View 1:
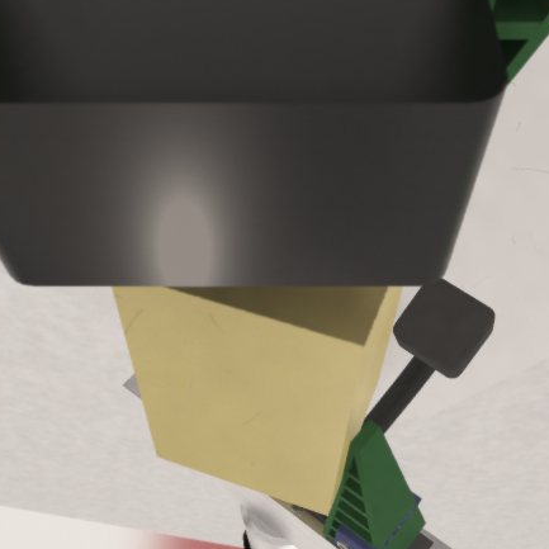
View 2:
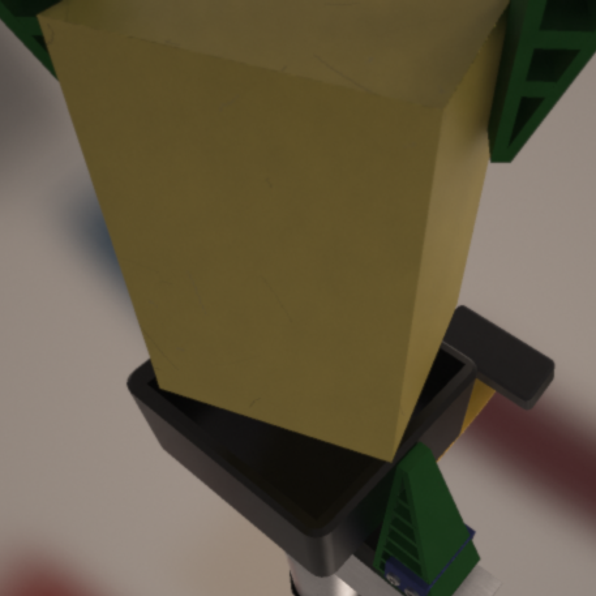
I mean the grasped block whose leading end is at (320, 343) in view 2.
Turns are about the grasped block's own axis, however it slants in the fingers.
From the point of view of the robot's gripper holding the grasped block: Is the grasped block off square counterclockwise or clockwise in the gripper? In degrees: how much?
Clockwise, 18°
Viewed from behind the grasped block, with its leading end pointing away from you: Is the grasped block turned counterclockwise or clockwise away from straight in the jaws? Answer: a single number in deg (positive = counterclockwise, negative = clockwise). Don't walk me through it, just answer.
-18
